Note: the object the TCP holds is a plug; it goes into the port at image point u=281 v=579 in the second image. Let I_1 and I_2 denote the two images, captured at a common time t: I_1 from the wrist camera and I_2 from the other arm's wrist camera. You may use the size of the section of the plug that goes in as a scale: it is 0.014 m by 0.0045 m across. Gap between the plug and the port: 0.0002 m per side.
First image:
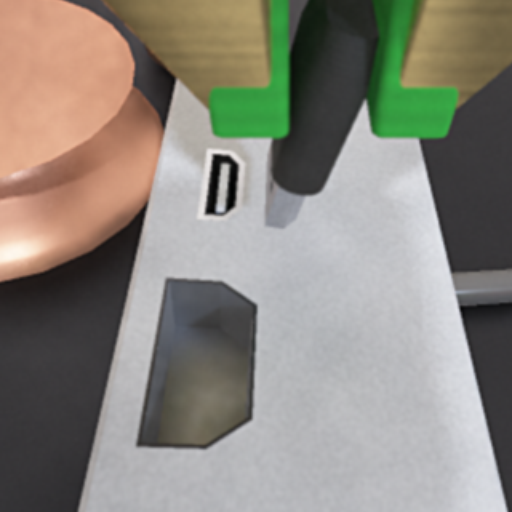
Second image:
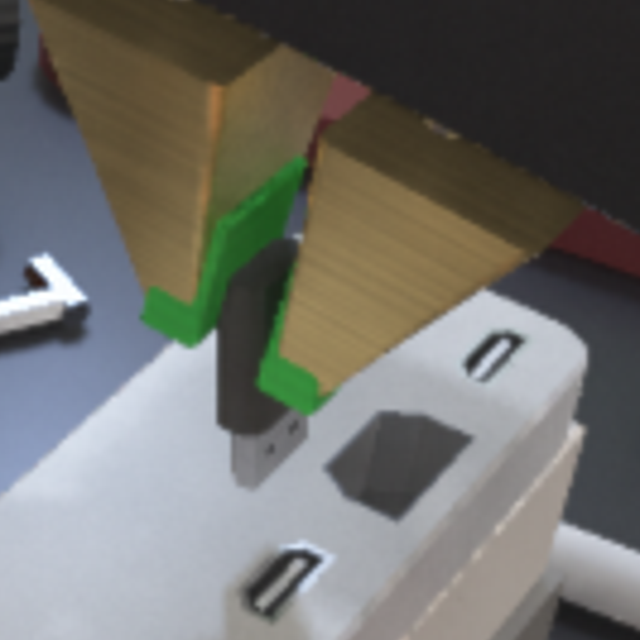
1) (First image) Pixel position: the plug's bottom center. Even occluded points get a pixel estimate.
(280, 192)

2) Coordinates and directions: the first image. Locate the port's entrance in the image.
(223, 183)

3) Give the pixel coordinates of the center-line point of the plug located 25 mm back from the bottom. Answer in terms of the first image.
(336, 40)

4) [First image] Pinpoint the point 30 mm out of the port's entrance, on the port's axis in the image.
(225, 15)

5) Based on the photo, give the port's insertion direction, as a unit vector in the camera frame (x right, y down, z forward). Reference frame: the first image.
[-0.12, 0.60, 0.79]

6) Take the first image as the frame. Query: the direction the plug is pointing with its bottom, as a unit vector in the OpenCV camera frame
[-0.25, 0.58, 0.77]

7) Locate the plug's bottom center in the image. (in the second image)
(266, 460)

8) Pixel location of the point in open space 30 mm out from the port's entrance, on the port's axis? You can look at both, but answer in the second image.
(317, 394)

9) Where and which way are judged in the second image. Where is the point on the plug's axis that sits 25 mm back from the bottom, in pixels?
(268, 294)

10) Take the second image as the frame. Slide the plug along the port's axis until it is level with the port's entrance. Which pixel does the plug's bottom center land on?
(256, 513)

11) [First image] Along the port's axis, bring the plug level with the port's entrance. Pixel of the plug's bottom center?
(274, 230)

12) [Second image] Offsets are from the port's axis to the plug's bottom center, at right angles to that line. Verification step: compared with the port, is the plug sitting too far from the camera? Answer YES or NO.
YES

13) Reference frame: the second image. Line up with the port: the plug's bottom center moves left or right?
right

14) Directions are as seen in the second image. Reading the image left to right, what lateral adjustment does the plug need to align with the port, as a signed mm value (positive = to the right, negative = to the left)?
+5 mm

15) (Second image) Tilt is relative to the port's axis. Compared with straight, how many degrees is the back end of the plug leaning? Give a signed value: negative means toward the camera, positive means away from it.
+3°

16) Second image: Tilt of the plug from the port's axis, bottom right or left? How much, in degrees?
right, 7 degrees

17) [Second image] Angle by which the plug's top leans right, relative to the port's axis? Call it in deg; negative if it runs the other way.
-7

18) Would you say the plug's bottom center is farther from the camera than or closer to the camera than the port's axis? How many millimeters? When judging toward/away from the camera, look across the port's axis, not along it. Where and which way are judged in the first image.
closer, 9 mm
